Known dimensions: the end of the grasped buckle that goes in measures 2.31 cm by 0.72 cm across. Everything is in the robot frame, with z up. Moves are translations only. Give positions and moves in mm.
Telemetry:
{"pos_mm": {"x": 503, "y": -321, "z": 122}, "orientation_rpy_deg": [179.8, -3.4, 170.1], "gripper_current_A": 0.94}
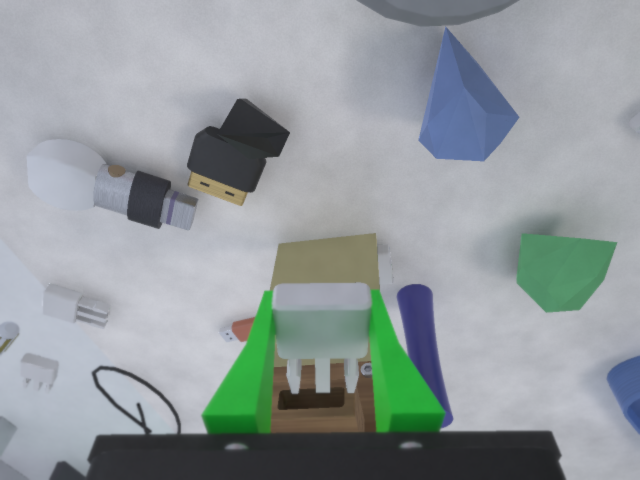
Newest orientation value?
[179.8, -3.4, 170.1]
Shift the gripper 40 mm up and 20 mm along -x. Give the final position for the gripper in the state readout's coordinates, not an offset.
{"x": 483, "y": -321, "z": 162}
